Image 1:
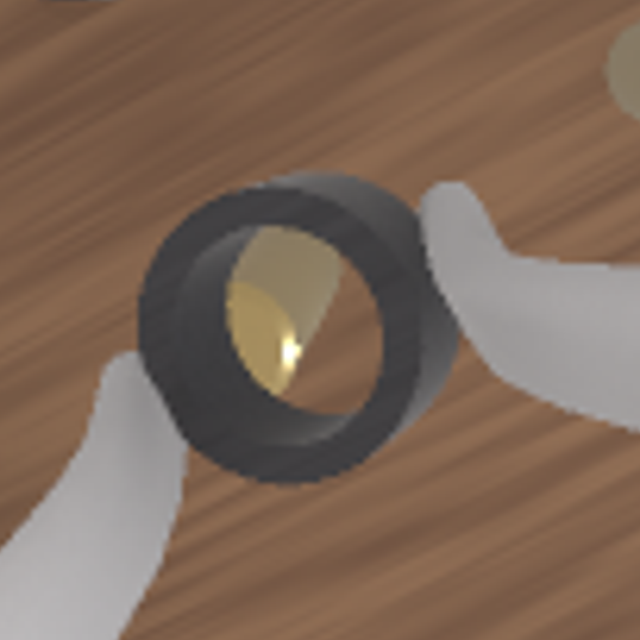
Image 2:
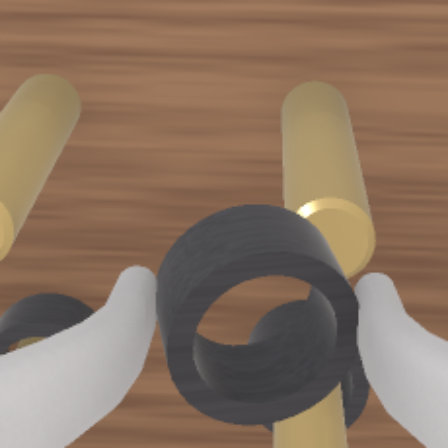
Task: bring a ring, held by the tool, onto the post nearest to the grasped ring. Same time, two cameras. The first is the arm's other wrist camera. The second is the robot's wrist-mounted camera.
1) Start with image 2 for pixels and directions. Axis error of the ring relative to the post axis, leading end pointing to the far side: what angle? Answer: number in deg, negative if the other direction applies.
-7
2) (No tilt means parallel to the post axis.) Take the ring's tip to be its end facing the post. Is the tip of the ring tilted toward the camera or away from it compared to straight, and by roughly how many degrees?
Toward the camera, 7°
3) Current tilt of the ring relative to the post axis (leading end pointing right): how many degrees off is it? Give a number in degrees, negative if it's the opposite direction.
-13
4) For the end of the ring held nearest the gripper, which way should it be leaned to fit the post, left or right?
left
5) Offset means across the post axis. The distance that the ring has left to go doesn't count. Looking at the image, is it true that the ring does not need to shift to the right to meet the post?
No
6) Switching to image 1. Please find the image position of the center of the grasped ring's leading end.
(324, 312)
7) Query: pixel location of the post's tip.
(226, 351)
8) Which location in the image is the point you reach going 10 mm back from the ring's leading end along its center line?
(287, 331)
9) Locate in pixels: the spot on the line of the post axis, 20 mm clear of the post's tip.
(197, 389)
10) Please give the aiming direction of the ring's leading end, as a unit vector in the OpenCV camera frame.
[0.34, -0.16, 0.93]
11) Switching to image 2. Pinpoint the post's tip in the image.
(330, 243)
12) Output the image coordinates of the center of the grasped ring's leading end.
(245, 286)
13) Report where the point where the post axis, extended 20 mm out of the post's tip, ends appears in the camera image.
(338, 306)
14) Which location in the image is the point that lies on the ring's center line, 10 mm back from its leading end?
(261, 327)
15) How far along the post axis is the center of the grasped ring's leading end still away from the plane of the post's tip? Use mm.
14 mm
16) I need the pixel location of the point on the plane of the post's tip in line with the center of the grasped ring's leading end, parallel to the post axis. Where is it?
(247, 242)
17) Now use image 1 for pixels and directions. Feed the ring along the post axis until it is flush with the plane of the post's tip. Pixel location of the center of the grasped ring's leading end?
(335, 290)
